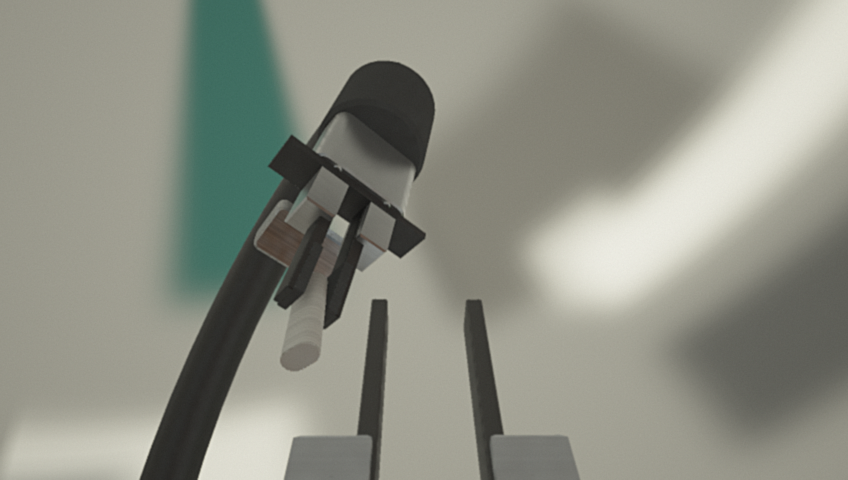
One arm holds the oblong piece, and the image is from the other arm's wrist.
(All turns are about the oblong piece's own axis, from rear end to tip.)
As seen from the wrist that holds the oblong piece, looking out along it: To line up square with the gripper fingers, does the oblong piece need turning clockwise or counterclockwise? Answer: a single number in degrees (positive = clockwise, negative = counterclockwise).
20
